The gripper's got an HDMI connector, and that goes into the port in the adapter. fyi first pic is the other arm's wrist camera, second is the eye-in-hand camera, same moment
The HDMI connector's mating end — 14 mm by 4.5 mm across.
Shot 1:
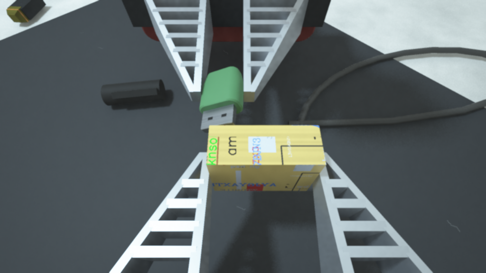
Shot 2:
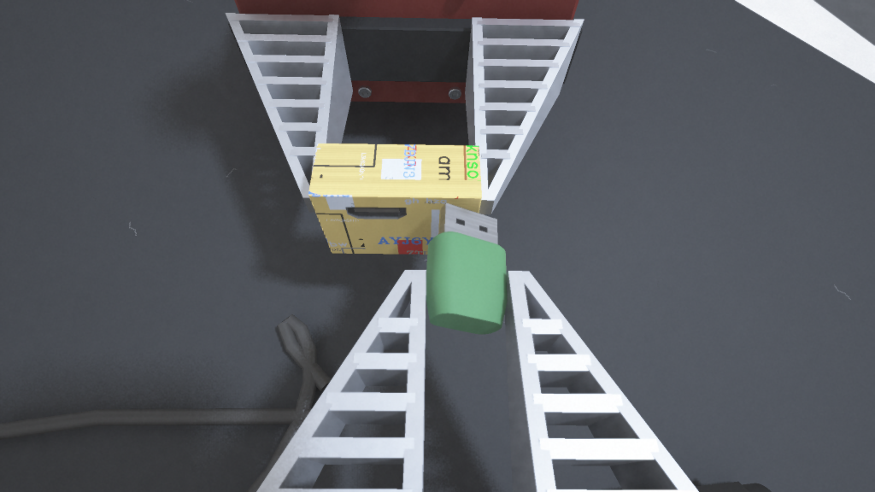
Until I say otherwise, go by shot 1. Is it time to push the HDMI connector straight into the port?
No. Tilt the HDMI connector's tail end 2.5° left, pivoting on its tip. Twist it 24.6° counterclockwise, as seen from its tail end. Shift the HDMI connector 22.2 mm right and 2.5 mm away from the camera. Then guide it straight in.
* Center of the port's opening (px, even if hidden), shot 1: [275, 134]
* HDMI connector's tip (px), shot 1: [218, 128]
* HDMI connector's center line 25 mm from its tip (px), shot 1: [223, 81]
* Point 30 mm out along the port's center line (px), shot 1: [270, 78]
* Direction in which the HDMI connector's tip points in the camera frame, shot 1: [-0.04, 0.87, -0.49]
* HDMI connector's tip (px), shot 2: [467, 215]
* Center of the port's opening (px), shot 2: [376, 213]
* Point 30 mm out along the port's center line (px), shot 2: [367, 329]
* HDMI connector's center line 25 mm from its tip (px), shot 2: [466, 312]
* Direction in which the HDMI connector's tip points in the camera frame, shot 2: [0.05, -0.88, 0.48]
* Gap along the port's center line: 1.5 mm
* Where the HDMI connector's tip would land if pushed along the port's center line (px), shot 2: [467, 209]
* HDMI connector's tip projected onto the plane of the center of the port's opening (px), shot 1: [218, 132]
